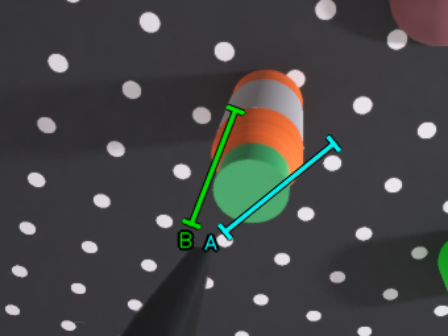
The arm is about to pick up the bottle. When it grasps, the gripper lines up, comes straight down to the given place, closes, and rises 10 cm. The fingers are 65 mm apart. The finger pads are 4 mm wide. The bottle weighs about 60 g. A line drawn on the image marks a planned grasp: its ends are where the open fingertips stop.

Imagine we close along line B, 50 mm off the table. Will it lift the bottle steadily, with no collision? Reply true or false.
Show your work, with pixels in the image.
Open fingertips: [191, 223] and [235, 110]
Way in: a finger hits the bottle at [238, 118].
Answer: false
